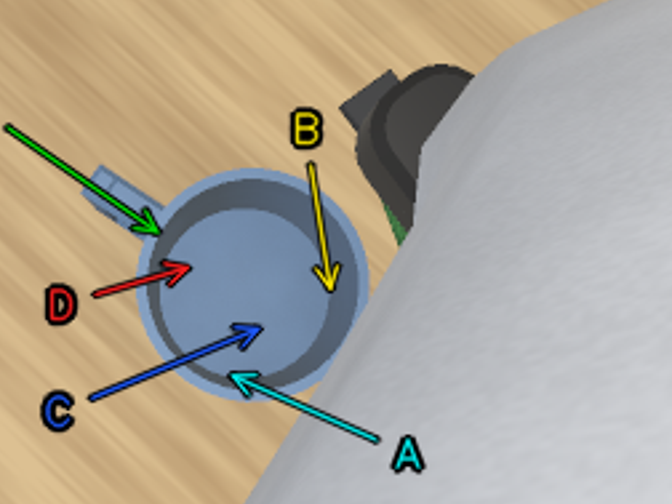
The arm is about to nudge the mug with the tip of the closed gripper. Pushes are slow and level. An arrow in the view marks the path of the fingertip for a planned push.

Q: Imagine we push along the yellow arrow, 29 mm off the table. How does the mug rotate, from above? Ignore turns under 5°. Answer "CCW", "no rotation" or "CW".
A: CW
